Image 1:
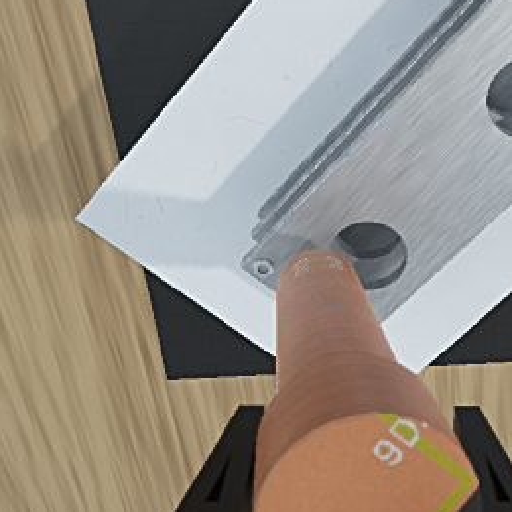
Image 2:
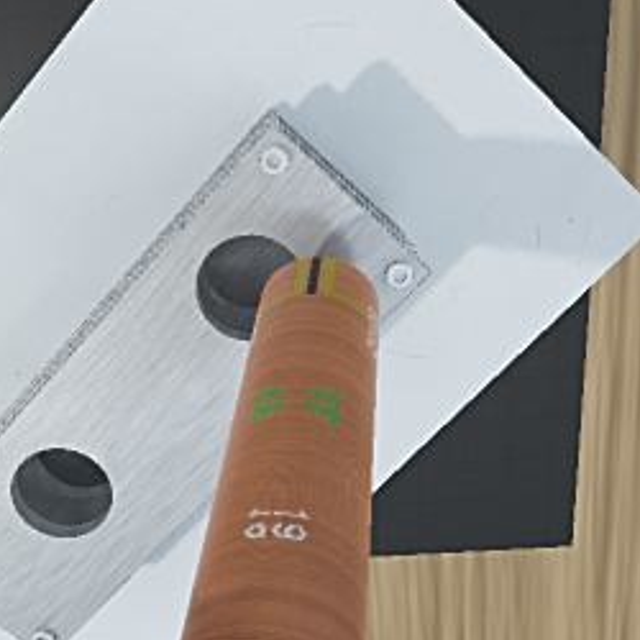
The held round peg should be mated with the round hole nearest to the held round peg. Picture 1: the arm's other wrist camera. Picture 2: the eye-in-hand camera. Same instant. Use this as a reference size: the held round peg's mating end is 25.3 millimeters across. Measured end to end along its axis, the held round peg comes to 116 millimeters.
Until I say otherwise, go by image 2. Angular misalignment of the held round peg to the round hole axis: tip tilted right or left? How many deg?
right, 9°
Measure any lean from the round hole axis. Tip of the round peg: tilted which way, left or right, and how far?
9° to the right
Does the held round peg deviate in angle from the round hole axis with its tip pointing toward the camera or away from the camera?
toward
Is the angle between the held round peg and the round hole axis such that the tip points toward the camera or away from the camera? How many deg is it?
toward, 16°
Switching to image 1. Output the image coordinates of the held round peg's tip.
(318, 290)
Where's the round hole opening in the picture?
(367, 256)
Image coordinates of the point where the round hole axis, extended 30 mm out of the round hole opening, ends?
(368, 309)
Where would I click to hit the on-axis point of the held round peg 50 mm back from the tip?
(331, 350)
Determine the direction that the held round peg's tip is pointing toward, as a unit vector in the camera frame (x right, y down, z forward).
[-0.14, -0.11, 0.98]
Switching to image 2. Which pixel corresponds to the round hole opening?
(250, 289)
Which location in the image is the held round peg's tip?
(319, 308)
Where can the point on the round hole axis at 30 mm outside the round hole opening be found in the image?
(248, 330)
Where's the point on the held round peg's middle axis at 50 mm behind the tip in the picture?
(296, 473)
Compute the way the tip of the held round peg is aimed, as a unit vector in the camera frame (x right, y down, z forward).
[0.12, -0.60, 0.79]
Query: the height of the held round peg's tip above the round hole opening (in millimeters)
18.4 mm
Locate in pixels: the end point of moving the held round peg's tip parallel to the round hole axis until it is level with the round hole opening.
(315, 284)
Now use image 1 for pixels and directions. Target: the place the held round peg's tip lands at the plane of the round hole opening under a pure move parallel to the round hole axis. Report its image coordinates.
(322, 259)
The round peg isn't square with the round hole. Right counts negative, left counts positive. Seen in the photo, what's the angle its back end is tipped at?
-6°
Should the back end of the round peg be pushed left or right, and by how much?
Left, 6°
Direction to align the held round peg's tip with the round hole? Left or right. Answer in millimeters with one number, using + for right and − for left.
14.8
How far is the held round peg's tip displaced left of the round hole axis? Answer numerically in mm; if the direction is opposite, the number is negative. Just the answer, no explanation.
14.8
